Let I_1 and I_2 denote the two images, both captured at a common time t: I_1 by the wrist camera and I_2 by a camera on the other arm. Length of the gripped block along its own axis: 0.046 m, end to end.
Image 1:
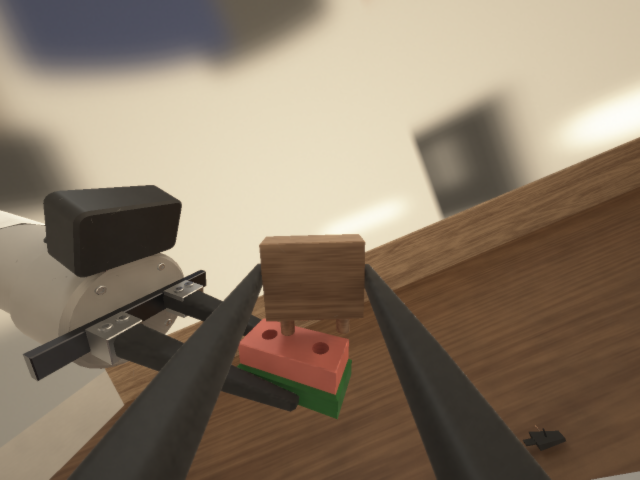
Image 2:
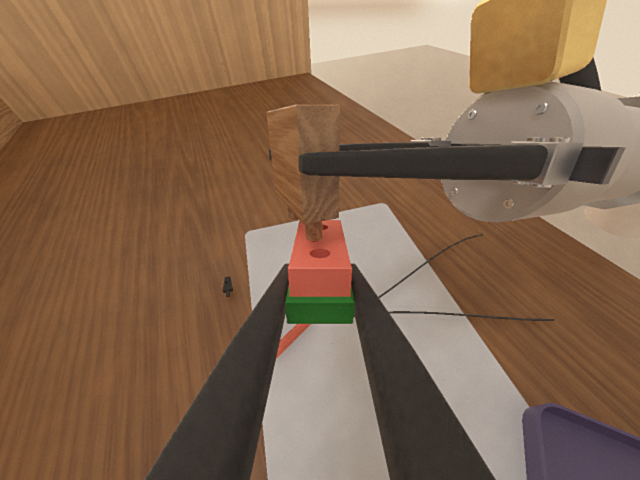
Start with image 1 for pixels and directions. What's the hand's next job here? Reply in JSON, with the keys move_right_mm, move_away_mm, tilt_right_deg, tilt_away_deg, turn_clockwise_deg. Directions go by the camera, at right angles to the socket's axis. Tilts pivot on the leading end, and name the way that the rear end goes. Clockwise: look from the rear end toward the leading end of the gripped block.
{"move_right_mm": -10.2, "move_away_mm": -3.2, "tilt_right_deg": 1, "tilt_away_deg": -2, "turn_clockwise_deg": 22}
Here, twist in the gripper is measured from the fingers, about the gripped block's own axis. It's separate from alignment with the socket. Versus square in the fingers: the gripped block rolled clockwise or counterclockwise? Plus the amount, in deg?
0°
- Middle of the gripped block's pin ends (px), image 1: (315, 331)
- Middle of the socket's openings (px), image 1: (294, 340)
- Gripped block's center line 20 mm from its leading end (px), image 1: (314, 293)
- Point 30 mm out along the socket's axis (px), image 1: (291, 282)
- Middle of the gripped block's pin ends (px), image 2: (303, 226)
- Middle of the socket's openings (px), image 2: (320, 238)
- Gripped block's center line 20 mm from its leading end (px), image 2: (300, 181)
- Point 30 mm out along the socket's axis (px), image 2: (320, 163)
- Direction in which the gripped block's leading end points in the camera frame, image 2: [0.03, 0.90, 0.44]
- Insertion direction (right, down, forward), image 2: [0.00, 0.91, 0.41]
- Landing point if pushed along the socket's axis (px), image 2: (303, 231)
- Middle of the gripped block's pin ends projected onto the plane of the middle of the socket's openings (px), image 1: (315, 335)
